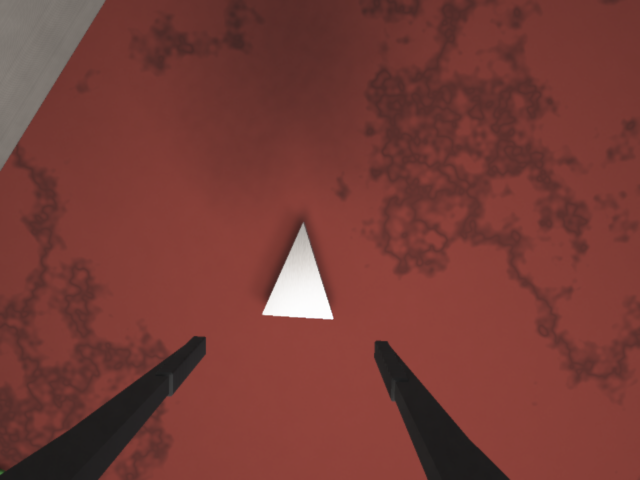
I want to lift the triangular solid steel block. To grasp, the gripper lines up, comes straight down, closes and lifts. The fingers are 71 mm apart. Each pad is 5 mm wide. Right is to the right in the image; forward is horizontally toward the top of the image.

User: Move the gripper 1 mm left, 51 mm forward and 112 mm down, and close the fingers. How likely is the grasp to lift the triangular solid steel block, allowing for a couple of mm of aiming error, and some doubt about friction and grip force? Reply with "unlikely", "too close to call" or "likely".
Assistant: too close to call
